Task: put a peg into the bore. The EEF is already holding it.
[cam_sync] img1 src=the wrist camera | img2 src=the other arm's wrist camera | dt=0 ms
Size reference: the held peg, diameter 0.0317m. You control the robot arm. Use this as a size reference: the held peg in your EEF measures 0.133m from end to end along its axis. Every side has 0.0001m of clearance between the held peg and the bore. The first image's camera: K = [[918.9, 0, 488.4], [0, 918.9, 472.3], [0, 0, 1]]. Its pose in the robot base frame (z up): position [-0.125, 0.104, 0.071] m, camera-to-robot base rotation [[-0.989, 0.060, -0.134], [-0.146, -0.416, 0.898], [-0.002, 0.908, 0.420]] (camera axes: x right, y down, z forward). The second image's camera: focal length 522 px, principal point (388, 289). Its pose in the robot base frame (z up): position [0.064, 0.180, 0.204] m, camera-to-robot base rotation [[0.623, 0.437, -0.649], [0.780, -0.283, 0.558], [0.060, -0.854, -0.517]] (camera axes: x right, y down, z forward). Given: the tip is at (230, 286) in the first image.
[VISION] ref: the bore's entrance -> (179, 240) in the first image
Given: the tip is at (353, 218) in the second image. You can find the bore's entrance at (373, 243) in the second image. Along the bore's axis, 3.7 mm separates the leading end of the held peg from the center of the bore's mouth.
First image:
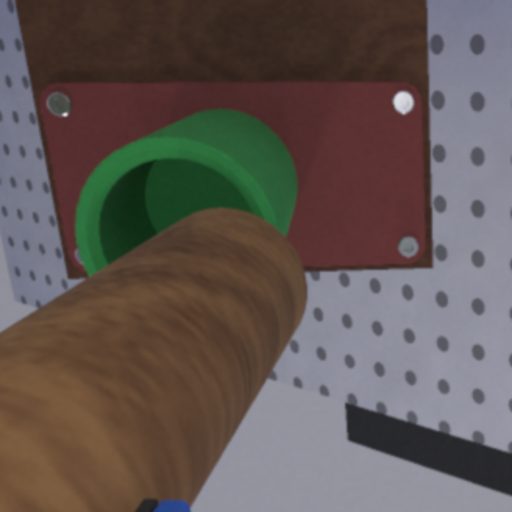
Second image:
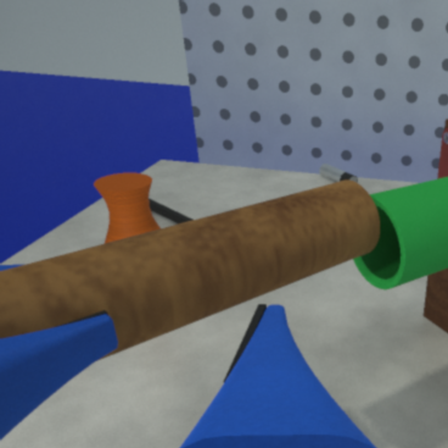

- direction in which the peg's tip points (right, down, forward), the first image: [-0.02, -0.43, 0.90]
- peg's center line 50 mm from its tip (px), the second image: (249, 252)
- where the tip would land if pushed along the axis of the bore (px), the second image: (360, 216)
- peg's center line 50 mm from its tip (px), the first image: (156, 363)

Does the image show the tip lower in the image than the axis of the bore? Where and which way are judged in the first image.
yes

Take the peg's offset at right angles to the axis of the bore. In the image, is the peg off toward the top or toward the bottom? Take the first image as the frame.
Bottom

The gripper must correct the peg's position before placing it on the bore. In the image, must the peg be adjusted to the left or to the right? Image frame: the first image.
To the left
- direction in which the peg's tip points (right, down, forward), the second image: [0.69, -0.33, 0.64]
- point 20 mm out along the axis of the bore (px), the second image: (333, 255)
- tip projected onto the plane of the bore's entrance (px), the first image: (232, 282)
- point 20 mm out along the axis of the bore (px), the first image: (162, 261)

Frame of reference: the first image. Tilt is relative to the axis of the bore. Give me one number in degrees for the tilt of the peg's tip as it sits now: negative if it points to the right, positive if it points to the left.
-7°

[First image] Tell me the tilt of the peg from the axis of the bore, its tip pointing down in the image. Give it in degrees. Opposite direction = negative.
0

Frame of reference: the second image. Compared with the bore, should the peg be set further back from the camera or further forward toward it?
Further forward
